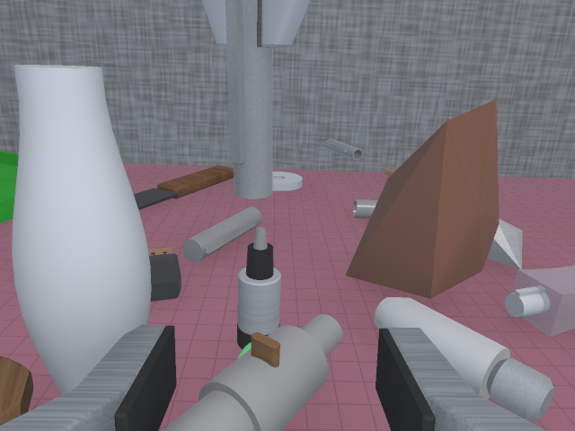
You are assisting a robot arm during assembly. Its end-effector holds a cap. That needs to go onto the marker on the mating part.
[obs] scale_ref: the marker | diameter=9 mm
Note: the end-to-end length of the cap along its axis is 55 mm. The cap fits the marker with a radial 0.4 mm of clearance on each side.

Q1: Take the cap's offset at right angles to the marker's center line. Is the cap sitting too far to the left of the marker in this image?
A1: Yes
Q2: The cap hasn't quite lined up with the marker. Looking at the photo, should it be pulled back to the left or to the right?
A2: It should be pulled back to the right.
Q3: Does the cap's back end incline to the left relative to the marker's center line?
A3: Yes
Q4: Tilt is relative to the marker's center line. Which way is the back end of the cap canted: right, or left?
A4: It's canted left.
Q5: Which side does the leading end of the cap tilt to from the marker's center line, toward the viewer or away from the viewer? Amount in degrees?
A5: Away, 2°
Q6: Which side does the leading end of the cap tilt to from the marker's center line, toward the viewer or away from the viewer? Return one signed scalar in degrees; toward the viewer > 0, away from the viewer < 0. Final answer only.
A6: -2
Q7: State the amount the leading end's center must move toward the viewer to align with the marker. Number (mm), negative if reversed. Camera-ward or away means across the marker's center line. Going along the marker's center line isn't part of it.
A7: 1.7
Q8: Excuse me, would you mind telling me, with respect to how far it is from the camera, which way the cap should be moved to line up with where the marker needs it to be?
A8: Nearer the camera
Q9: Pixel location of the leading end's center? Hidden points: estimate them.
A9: [253, 193]
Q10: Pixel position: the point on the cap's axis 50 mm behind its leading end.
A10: [250, 15]
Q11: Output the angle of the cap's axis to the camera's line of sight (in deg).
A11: 70°
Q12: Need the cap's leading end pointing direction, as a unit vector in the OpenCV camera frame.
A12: [-0.01, 0.92, 0.38]
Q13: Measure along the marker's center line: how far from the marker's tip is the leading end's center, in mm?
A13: 10.9 mm
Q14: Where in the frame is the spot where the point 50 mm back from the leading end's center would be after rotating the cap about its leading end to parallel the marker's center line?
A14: [256, 15]
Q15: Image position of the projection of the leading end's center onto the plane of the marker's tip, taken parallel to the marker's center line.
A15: [253, 226]
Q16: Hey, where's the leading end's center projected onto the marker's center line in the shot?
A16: [261, 195]
